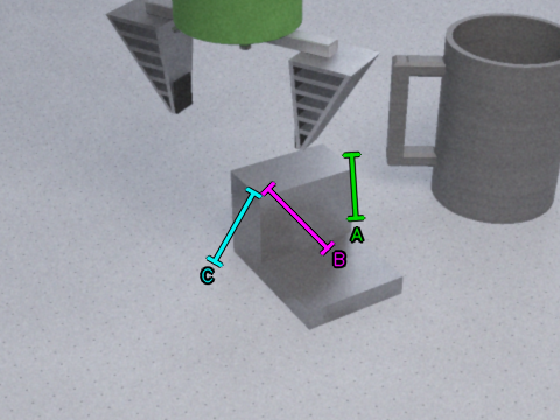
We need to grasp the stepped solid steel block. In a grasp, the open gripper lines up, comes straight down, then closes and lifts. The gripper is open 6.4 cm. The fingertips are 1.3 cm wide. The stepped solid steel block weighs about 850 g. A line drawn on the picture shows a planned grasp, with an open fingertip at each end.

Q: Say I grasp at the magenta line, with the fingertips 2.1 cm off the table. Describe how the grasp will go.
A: It's held firmly, and lifts cleanly.
